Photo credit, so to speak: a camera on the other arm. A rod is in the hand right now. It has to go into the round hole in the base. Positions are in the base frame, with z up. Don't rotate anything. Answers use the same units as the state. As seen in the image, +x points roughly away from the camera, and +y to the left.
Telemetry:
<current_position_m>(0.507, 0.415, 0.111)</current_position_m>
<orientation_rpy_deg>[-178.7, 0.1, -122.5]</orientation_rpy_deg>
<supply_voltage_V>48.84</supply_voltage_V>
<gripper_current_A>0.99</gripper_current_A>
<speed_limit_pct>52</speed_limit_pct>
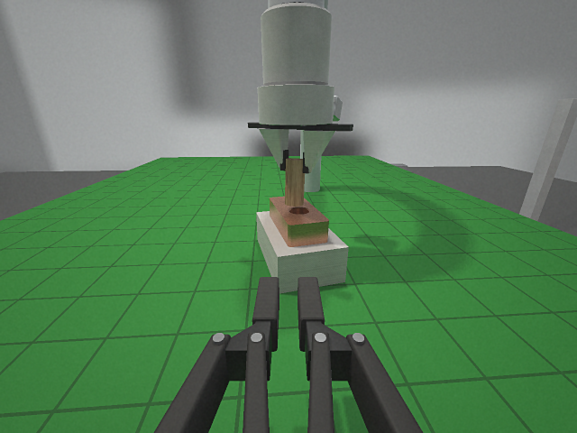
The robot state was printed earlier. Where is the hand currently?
(0.507, 0.415, 0.111)
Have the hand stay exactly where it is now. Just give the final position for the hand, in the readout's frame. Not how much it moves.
(0.507, 0.415, 0.111)
